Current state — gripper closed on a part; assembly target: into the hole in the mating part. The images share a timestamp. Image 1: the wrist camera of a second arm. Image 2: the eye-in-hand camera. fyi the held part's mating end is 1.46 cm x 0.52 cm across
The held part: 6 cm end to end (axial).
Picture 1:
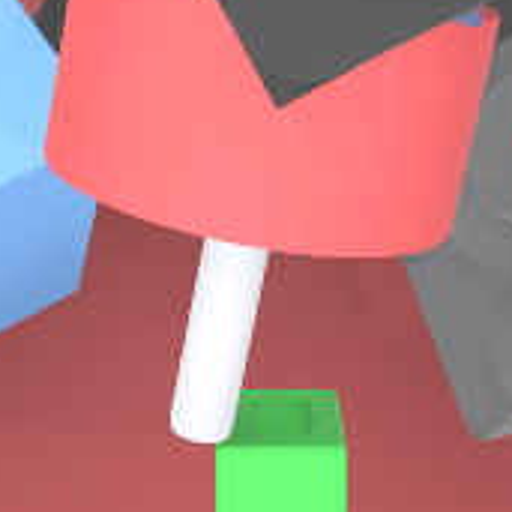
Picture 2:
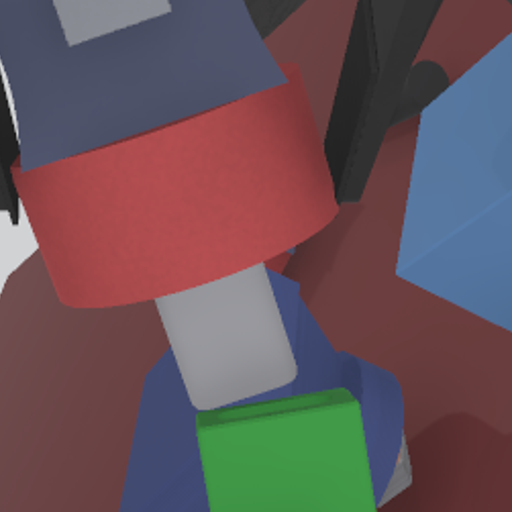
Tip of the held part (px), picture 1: x=204, y=407
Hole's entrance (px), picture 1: x=280, y=415
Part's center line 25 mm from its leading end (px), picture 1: x=260, y=127
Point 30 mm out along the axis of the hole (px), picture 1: x=280, y=74
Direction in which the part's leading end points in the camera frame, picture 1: [-0.20, 0.96, 0.21]
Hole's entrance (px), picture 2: x=274, y=406
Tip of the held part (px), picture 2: x=245, y=390
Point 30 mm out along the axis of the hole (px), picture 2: x=235, y=169
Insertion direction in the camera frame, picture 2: [0.17, 0.98, 0.12]
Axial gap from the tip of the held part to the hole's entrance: 1 mm
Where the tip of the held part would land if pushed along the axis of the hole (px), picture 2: x=247, y=401
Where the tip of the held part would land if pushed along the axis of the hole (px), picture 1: x=204, y=424
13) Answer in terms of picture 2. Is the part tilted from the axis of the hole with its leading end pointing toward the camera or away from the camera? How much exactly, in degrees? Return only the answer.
Away, 12°
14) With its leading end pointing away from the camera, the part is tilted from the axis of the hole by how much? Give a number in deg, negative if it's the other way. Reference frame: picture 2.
12
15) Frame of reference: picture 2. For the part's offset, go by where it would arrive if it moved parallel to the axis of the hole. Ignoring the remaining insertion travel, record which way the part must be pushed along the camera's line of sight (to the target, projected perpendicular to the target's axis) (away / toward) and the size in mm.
Toward, 6 mm
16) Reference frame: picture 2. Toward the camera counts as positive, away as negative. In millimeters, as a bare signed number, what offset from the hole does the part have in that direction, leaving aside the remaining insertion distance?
-6
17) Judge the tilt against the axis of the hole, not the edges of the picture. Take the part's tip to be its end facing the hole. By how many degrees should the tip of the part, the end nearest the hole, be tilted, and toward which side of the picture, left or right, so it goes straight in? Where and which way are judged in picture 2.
8° to the left
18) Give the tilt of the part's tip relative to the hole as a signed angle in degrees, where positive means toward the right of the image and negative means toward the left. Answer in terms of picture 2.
+8°
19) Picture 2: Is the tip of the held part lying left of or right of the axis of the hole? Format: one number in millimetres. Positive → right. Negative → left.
-3
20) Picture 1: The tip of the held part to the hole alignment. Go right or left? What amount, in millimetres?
Right, 7 mm
